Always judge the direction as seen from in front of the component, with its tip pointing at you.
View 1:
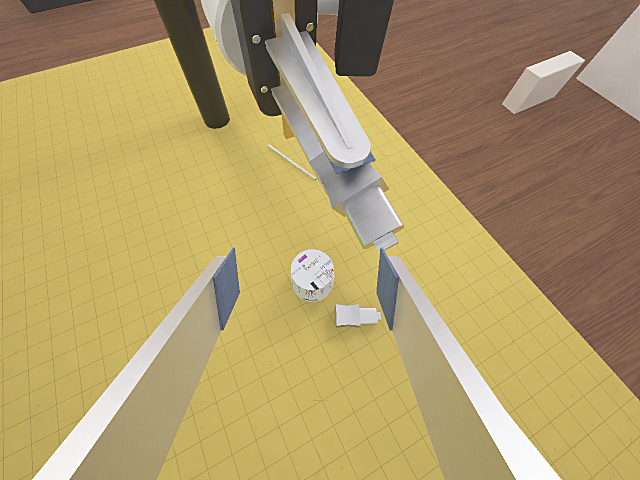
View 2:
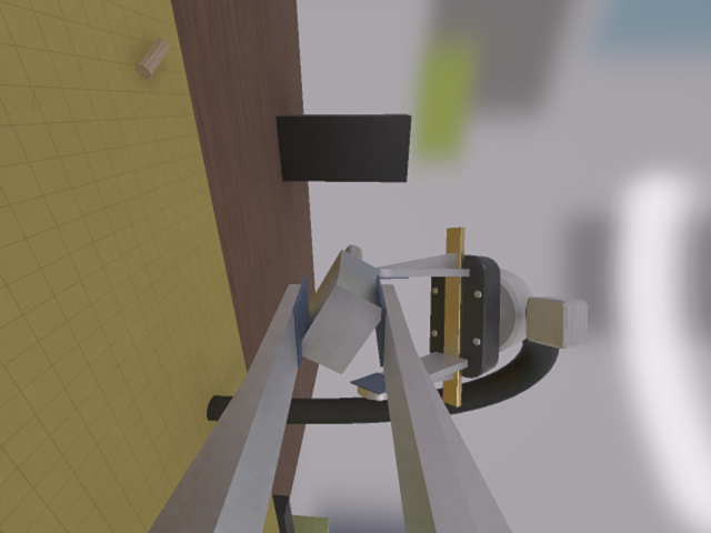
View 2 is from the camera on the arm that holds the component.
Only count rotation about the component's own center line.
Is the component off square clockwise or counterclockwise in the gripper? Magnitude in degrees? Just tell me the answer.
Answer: 30 degrees counterclockwise

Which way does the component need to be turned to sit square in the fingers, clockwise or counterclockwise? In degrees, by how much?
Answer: 30 degrees clockwise
